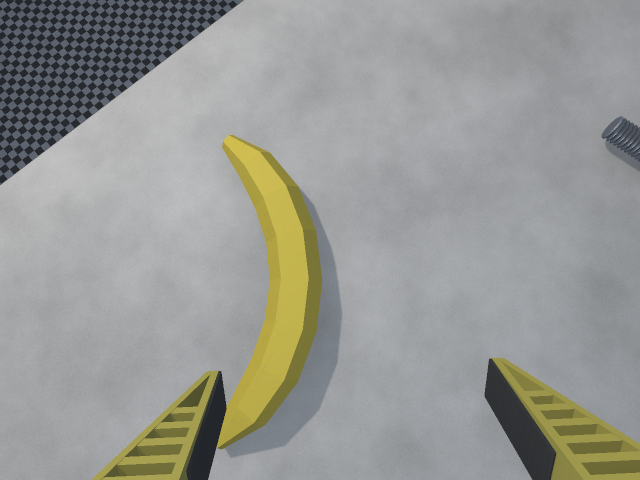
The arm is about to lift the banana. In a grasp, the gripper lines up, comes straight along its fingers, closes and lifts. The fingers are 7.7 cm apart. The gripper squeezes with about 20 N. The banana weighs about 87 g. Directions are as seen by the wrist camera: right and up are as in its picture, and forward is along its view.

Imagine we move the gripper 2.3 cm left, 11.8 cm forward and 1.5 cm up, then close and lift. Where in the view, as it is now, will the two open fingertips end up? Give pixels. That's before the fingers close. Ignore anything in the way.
[232, 289] and [363, 283]

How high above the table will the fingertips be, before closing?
1.2 cm

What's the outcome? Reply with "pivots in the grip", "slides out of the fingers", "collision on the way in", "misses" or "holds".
holds

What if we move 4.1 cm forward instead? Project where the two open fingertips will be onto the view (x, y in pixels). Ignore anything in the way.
[248, 351] and [443, 342]

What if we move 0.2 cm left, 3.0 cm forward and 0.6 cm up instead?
[237, 342] and [446, 332]

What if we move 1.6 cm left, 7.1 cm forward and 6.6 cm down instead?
[226, 474] and [390, 466]

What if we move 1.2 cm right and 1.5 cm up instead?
[264, 339] and [526, 327]

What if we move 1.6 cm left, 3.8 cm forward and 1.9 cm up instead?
[207, 304] and [405, 295]

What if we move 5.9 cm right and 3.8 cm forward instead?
[399, 353] and [597, 344]
